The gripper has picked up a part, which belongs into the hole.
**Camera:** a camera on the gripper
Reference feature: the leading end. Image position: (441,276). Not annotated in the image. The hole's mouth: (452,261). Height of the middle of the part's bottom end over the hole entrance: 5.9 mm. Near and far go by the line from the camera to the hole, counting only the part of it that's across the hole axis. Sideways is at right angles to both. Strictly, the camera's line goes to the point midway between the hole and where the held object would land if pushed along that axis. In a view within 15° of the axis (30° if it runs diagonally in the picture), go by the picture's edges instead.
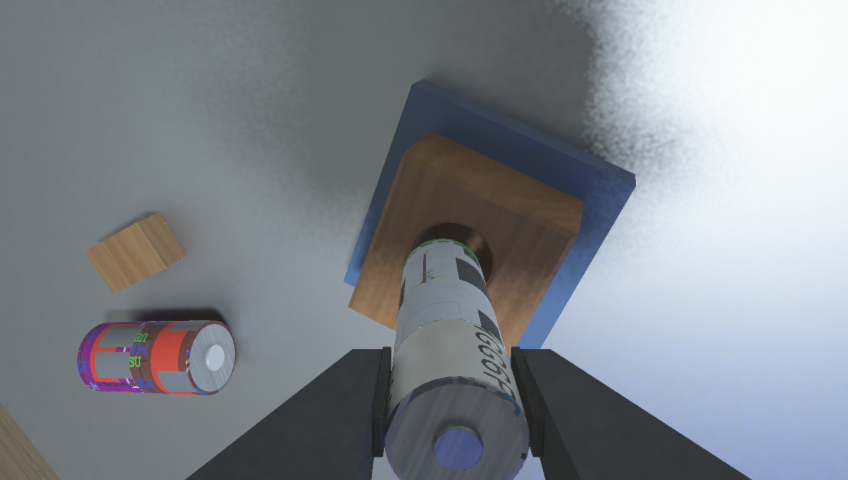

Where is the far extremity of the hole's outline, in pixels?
(434,290)
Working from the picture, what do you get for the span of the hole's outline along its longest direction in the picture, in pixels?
81
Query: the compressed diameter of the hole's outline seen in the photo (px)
70
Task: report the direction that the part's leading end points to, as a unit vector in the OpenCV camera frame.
[0.00, -0.26, 0.96]
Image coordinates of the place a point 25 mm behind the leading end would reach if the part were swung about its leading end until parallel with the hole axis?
(407,331)
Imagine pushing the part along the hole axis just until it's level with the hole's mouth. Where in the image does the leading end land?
(448,265)
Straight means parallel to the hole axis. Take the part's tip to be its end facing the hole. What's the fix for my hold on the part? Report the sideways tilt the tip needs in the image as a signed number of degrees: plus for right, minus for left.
11°
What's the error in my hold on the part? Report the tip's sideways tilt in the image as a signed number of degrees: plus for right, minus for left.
-11°
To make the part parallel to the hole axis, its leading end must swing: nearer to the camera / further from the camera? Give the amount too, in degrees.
15° nearer
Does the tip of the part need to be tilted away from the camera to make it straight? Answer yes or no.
no
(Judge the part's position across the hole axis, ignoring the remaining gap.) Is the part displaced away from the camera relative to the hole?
Yes
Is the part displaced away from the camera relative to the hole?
Yes
